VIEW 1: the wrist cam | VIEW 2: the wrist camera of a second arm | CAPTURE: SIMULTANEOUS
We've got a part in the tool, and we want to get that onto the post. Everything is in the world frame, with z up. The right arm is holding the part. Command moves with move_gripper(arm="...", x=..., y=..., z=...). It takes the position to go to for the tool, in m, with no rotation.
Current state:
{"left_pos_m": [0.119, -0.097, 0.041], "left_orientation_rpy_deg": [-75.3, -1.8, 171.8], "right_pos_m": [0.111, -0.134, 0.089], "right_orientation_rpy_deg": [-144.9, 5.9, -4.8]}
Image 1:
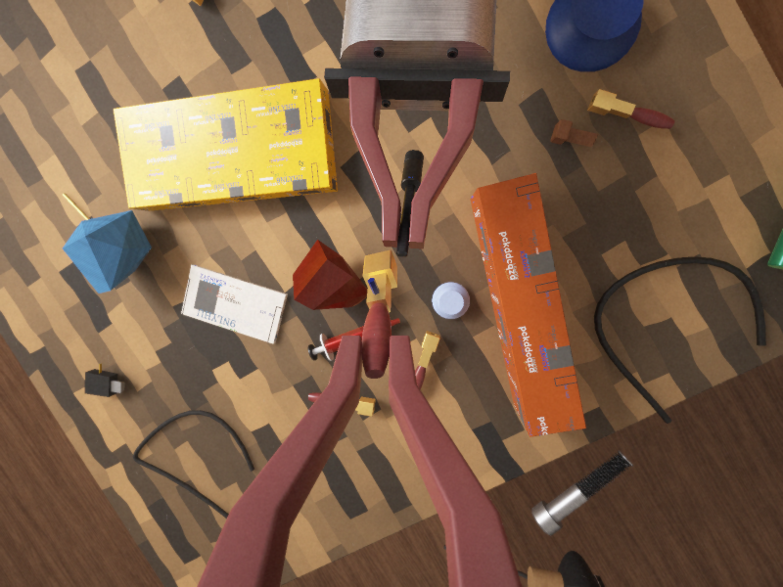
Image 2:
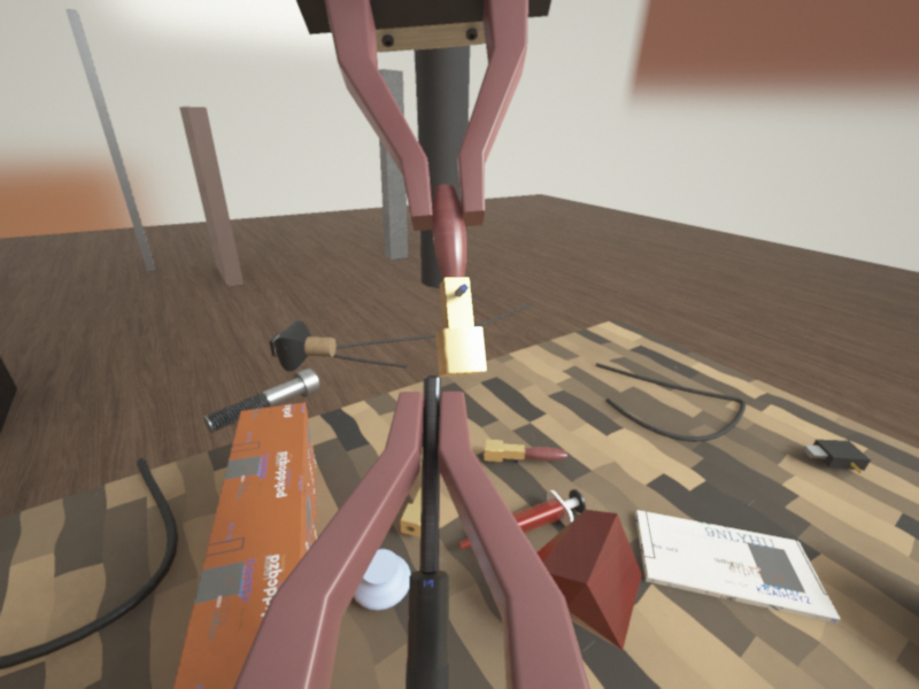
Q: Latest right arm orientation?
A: [-144.9, 5.9, -4.8]
